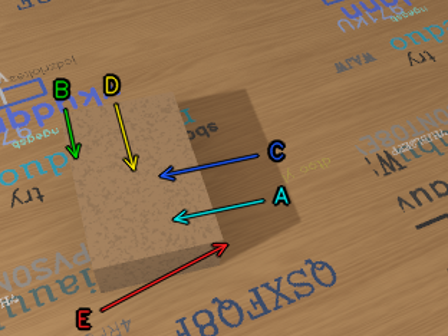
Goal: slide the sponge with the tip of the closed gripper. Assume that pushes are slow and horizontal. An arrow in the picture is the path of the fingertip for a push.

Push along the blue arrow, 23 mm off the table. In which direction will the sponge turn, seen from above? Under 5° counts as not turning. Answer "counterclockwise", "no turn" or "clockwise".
no turn
